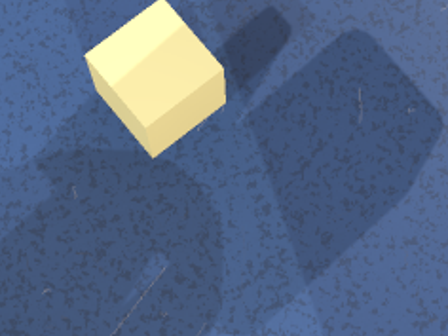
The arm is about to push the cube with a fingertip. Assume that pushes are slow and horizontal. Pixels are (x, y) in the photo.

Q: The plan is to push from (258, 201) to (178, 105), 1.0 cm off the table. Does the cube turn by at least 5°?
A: No
